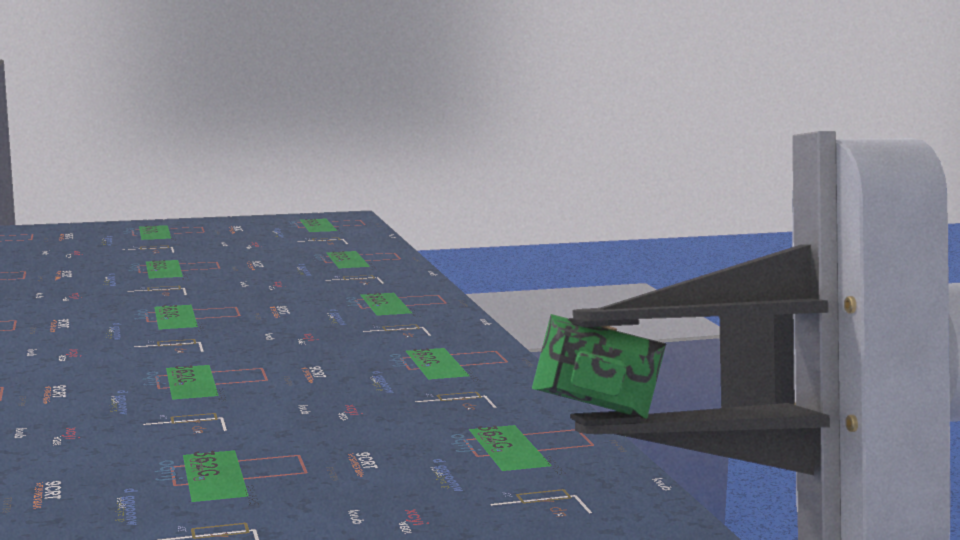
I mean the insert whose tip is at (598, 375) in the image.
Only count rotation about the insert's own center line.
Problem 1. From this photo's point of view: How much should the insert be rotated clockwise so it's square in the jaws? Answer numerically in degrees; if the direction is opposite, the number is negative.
-15.3
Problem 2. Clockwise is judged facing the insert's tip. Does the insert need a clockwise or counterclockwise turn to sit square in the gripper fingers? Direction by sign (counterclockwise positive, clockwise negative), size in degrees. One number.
15.3
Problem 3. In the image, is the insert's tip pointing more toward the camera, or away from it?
Toward
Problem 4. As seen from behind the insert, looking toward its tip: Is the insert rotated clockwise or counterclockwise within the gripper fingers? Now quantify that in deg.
Counterclockwise, 15.3°
